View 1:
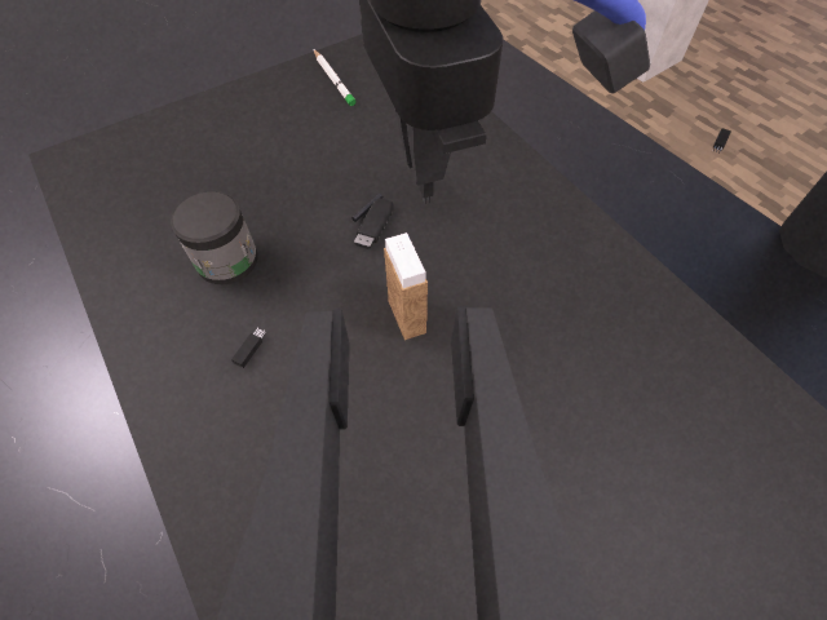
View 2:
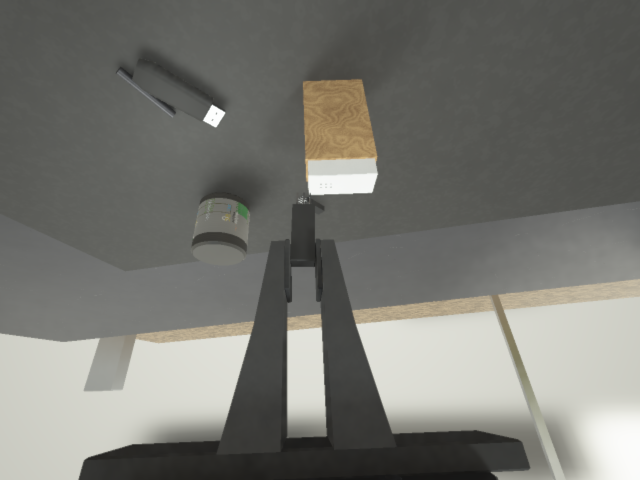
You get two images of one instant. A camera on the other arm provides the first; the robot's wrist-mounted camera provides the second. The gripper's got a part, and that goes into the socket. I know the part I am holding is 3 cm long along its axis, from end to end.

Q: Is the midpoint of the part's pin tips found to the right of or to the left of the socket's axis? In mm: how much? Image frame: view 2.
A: 10.2 mm left
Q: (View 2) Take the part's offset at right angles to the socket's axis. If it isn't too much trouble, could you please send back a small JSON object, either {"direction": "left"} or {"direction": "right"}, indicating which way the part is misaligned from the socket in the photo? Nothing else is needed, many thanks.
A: {"direction": "left"}
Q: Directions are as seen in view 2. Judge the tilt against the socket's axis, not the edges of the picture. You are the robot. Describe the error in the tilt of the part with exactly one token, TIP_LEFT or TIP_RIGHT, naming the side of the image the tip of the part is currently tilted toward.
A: TIP_RIGHT
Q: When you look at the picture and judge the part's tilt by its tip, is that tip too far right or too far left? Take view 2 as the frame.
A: The tip is too far right.
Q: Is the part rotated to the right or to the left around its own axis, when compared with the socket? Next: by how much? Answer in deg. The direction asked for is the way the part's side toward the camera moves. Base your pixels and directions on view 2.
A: Unclear from this view: somewhere between 19° left and 13° right. A closer look or another angle would help.
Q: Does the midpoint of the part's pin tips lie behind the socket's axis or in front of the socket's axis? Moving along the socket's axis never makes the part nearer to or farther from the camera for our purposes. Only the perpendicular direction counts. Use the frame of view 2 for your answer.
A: In front
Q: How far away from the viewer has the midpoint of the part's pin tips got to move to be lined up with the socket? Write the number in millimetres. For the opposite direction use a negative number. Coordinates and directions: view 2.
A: 22.1
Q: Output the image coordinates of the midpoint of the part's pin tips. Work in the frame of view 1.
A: [426, 200]
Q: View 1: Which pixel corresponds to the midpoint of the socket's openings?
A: [400, 245]
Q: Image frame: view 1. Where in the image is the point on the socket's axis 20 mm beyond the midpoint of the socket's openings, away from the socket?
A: [399, 224]
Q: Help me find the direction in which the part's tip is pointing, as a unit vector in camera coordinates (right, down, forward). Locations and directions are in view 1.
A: [0.02, 0.56, 0.83]
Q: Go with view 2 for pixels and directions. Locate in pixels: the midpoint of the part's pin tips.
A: [303, 195]
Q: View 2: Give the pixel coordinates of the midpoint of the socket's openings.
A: [326, 185]
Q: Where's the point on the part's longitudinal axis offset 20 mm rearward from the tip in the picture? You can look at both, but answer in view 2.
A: [303, 238]
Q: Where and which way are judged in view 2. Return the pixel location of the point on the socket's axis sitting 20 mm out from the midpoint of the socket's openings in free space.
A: [328, 218]
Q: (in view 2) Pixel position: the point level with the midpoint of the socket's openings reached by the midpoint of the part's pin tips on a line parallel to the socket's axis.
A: [302, 155]
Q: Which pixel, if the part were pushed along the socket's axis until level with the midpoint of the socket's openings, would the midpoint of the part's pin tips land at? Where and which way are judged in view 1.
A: [425, 224]
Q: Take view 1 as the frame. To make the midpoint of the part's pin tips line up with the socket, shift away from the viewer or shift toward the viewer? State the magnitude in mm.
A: 17.7 mm toward
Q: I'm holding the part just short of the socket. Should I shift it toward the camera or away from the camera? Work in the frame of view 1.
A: I should shift it toward the camera.
